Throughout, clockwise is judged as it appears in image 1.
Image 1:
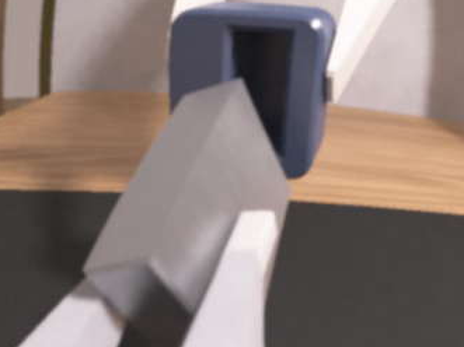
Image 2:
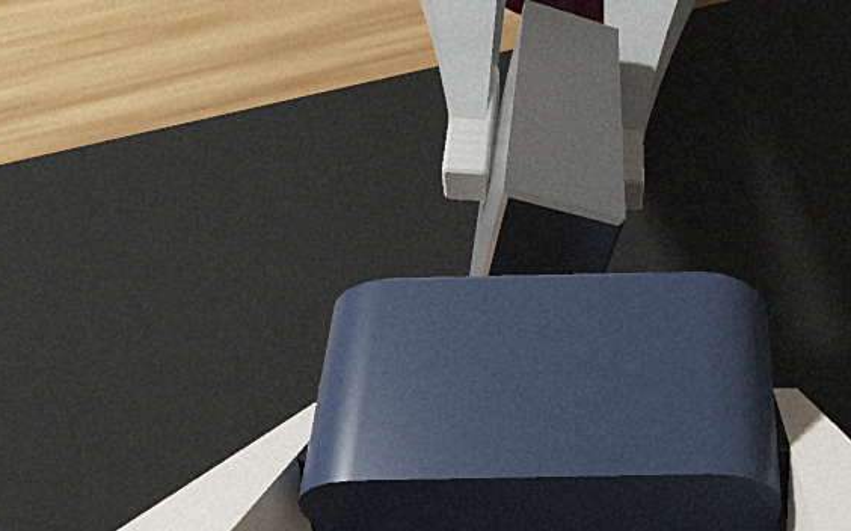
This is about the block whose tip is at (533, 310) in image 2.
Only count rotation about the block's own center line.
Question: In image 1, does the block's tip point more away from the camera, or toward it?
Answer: away
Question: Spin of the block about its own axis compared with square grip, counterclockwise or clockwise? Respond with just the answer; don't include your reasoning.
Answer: counterclockwise
